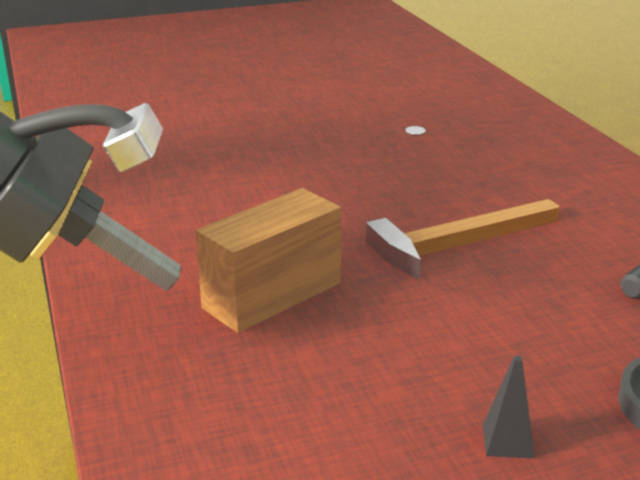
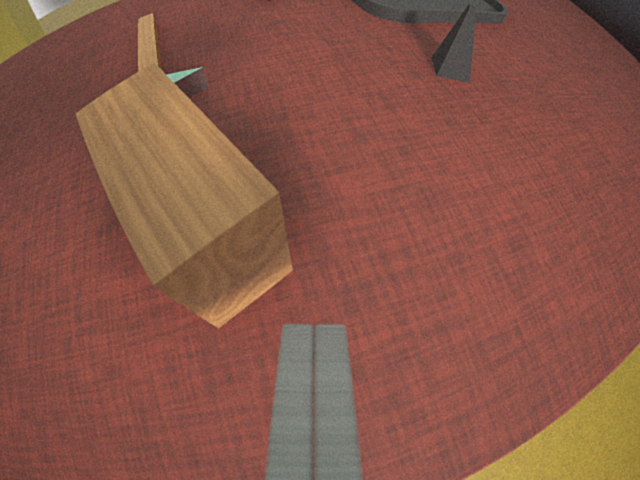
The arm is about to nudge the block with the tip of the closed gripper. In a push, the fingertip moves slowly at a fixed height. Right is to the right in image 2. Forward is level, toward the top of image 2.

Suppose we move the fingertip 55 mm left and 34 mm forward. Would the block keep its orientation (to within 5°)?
No

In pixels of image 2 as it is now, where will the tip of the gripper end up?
[164, 238]

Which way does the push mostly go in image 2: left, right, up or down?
left

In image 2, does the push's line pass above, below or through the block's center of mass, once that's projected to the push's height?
Below it

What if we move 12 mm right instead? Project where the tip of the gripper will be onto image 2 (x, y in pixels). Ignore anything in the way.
[352, 339]

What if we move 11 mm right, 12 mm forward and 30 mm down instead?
[342, 319]

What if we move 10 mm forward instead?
[314, 307]
